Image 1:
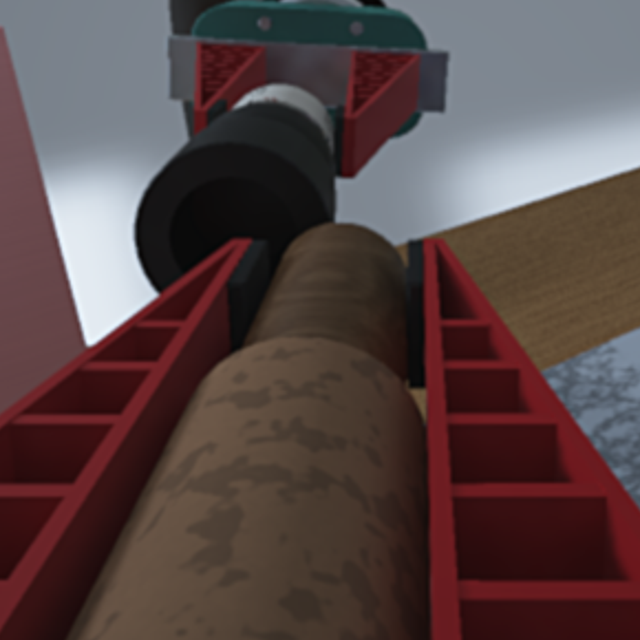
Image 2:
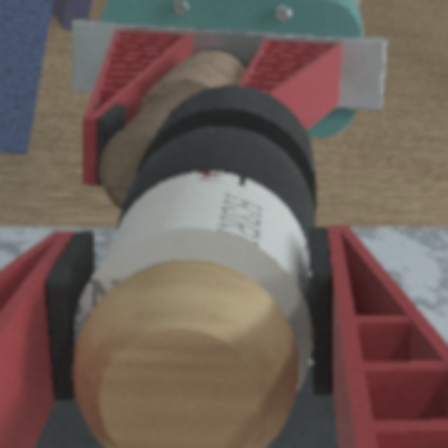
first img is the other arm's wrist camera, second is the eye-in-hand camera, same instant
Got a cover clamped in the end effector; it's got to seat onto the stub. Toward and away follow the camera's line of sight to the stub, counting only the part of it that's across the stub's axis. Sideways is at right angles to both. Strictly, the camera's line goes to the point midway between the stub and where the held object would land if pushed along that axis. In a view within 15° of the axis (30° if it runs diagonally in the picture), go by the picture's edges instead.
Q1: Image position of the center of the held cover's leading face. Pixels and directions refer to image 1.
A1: x=233, y=238
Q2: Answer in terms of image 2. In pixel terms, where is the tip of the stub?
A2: x=146, y=175
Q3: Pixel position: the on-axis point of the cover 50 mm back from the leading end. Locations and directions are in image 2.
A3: x=212, y=256
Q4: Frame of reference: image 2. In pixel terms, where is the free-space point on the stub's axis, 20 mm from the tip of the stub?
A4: x=123, y=205
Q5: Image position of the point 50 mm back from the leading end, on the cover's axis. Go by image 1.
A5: x=268, y=164
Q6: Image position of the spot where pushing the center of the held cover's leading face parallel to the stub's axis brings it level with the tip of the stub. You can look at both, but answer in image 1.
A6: x=225, y=250
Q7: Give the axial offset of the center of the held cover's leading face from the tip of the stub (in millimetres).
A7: 5.6 mm
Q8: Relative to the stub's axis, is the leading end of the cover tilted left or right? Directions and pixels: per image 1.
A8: Right
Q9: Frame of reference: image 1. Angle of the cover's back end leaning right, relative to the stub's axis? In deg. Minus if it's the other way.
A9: -3
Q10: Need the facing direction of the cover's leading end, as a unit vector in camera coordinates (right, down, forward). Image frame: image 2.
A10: [-0.02, -0.25, 0.97]
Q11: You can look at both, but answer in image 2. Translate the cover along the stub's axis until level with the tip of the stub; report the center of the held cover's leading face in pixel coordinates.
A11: x=236, y=157
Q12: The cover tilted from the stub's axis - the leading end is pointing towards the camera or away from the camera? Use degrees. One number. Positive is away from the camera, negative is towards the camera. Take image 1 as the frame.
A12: -1
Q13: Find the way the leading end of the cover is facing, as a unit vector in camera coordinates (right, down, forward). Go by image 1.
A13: [0.05, 0.23, -0.97]
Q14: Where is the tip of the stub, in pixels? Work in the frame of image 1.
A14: x=344, y=280
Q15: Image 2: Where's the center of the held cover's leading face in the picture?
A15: x=232, y=164
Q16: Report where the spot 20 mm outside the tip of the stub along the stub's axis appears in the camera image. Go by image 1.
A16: x=353, y=238
